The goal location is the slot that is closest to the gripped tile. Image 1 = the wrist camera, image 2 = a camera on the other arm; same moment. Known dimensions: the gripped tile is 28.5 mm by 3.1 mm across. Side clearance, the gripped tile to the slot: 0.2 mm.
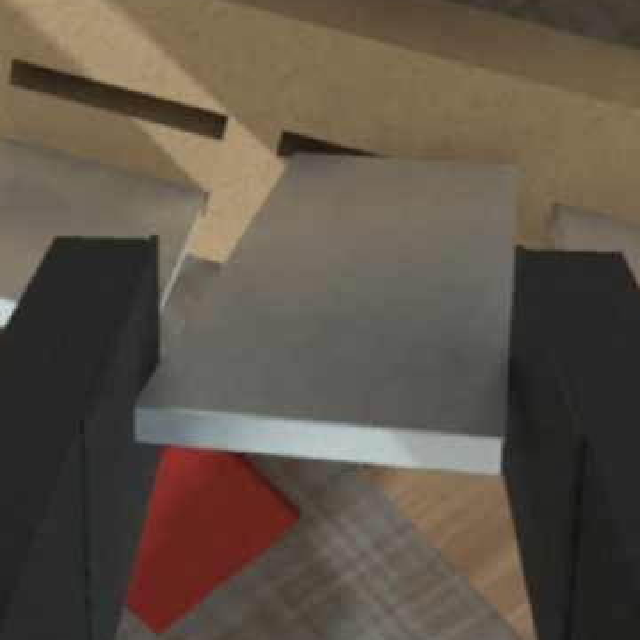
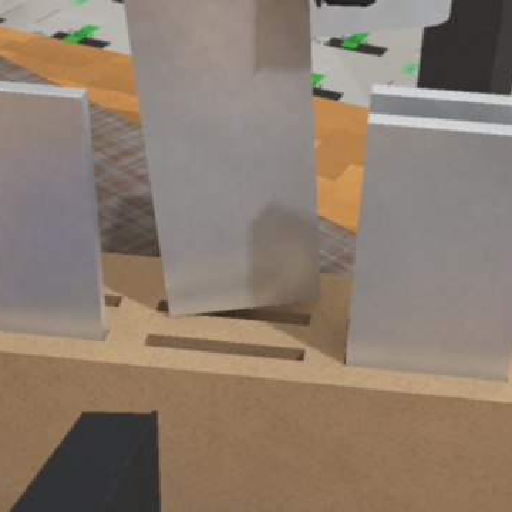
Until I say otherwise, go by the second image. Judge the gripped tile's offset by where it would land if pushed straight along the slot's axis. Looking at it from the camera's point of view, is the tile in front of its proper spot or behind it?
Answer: behind
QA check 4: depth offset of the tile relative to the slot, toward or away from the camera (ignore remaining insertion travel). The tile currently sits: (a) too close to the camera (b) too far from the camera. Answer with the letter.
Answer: b
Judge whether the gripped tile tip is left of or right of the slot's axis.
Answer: right
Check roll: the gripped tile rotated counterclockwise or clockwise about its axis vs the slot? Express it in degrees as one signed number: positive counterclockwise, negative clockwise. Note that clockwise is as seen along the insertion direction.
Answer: +13
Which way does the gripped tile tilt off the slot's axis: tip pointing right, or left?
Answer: right
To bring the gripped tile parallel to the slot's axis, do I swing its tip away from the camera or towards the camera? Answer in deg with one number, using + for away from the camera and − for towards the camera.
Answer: +1
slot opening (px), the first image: (387, 171)
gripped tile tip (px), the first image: (404, 170)
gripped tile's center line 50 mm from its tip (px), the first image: (358, 308)
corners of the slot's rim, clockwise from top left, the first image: (282, 129), (500, 187), (492, 212), (275, 155)
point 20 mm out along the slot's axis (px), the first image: (385, 221)
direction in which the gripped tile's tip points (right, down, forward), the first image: [0.18, -0.24, 0.95]
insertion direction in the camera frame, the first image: [0.09, -0.27, 0.96]
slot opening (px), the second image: (233, 312)
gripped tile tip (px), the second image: (245, 304)
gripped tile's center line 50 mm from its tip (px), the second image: (221, 47)
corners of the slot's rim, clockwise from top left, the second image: (160, 299), (311, 314), (309, 325), (156, 310)
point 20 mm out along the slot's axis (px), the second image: (234, 221)
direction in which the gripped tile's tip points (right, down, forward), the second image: [0.05, 0.80, 0.60]
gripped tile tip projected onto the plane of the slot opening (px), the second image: (245, 310)
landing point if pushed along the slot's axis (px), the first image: (404, 167)
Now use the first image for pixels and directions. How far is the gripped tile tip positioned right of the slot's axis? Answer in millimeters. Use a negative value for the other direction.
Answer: +2.2
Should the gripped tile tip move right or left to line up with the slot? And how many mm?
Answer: left, 2.2 mm
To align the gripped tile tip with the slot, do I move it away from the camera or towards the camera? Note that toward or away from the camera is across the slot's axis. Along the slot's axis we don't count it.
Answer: away
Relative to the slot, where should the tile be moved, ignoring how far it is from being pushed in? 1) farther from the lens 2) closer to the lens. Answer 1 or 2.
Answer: 1
